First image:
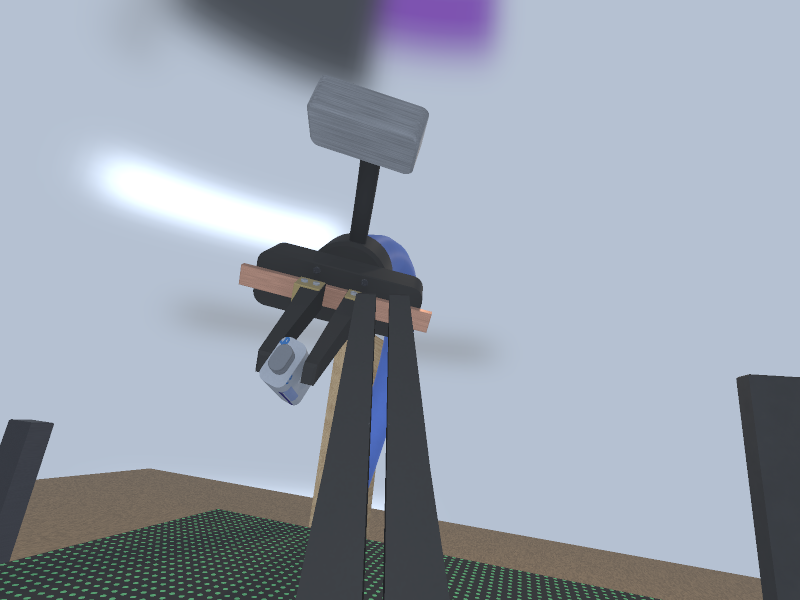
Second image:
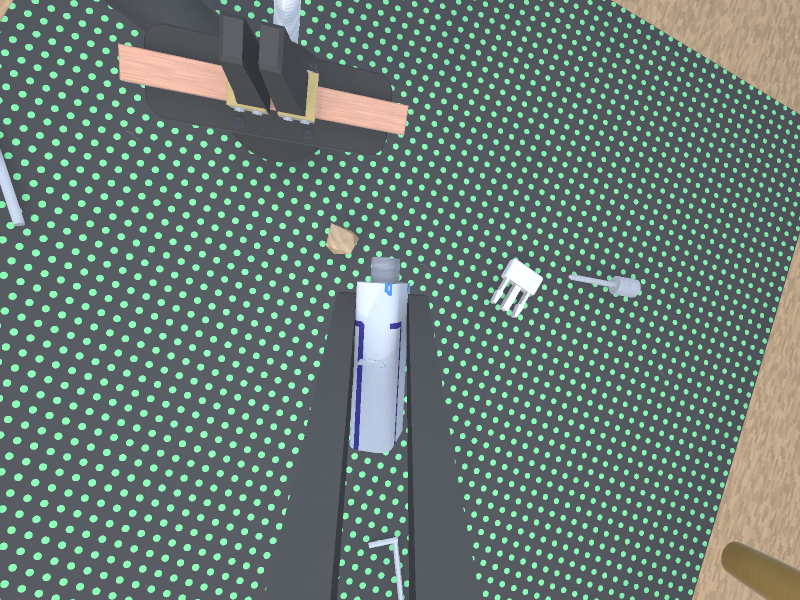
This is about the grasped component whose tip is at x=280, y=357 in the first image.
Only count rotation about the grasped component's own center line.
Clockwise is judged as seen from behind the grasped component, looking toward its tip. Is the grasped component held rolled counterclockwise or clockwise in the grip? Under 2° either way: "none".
counterclockwise
